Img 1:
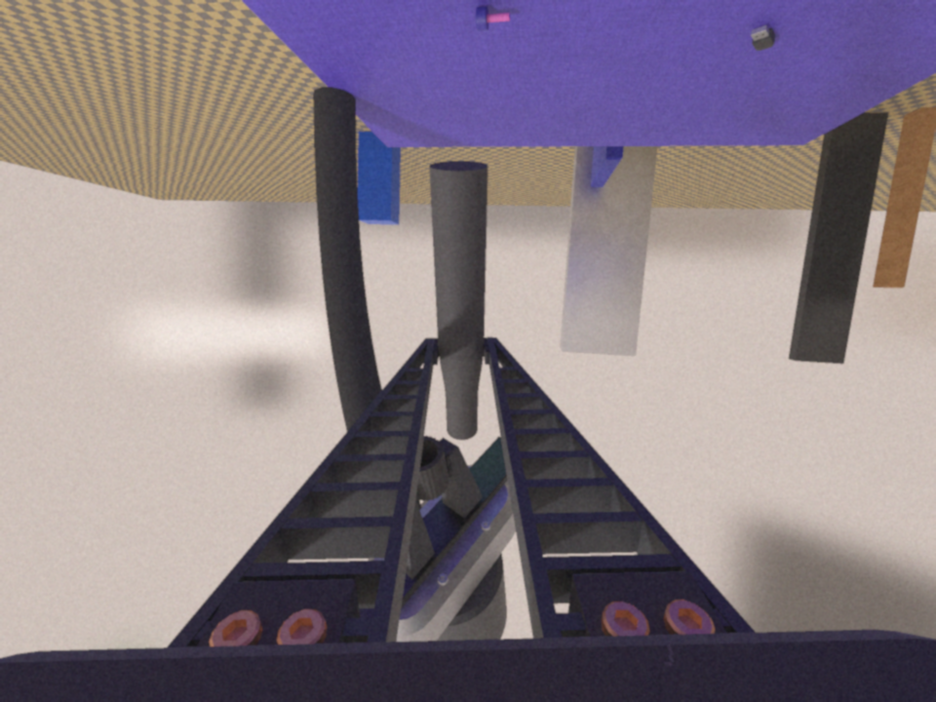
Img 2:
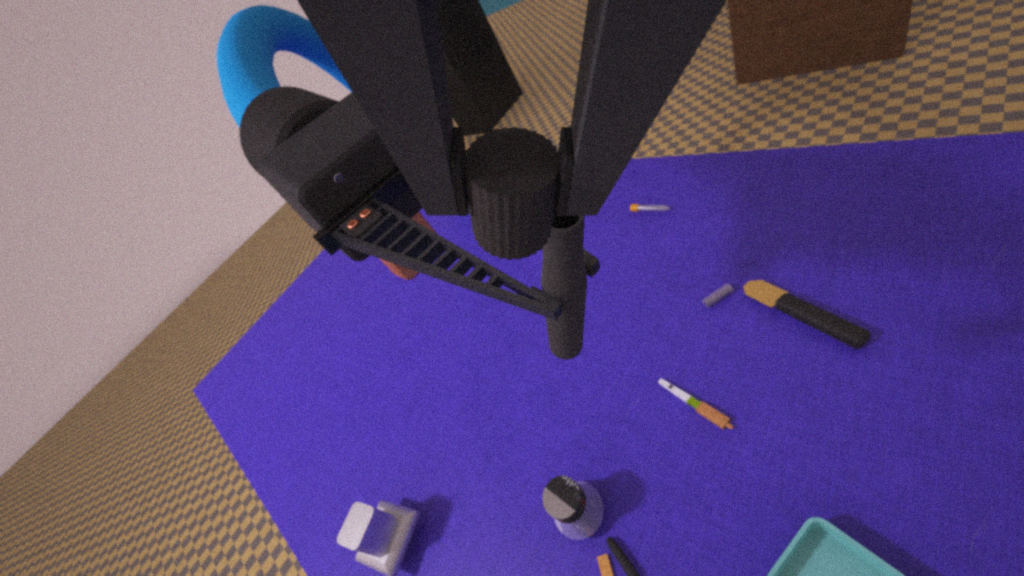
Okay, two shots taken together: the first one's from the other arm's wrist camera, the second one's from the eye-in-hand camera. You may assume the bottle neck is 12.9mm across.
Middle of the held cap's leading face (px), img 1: (420, 452)
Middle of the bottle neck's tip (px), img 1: (462, 429)
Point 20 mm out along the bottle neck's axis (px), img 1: (462, 462)
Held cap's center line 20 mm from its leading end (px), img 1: (427, 480)
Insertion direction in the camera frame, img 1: [0.00, -0.84, -0.55]
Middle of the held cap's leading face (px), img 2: (512, 227)
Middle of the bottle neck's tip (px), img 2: (561, 213)
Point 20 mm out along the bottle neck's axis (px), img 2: (560, 159)
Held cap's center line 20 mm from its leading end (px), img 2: (512, 164)
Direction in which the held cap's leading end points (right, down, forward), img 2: [0.00, 0.49, 0.87]
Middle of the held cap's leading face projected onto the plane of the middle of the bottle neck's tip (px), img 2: (517, 254)
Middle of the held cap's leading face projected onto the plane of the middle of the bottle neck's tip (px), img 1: (419, 432)

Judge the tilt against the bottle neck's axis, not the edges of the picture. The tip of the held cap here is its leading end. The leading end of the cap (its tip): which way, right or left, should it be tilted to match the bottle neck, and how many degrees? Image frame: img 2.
Right, 7°

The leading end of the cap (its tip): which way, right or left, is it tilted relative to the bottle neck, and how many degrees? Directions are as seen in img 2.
Left, 7°

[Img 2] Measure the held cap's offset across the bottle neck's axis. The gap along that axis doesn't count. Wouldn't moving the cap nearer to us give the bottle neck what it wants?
No
